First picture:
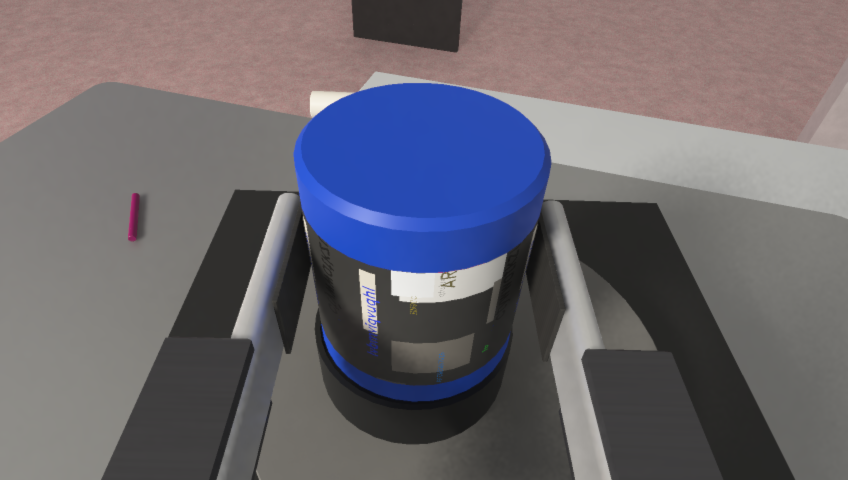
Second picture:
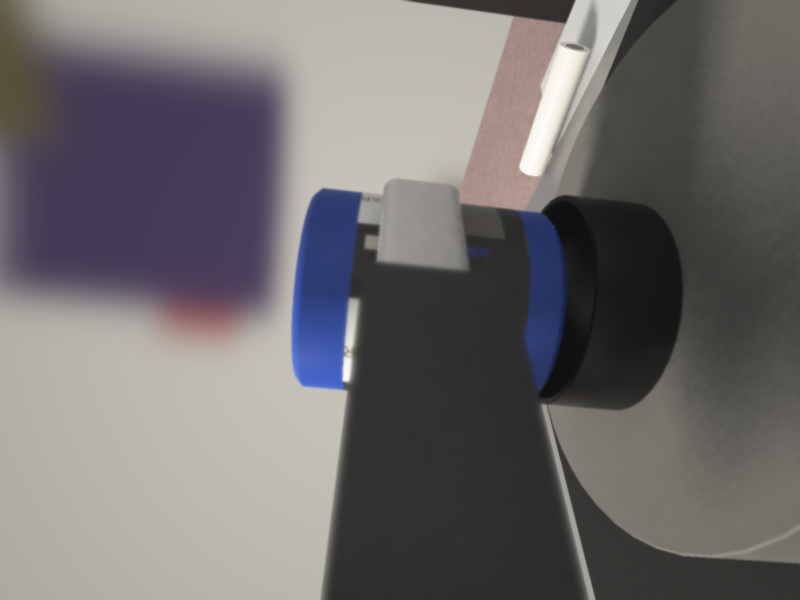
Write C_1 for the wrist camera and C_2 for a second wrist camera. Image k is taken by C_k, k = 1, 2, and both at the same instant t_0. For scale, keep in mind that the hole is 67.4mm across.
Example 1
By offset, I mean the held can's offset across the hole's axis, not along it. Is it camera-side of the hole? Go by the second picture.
Yes.

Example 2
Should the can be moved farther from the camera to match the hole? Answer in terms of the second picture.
Yes

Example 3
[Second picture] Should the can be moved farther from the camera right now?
Yes

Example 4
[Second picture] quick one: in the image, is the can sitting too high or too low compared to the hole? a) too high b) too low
b
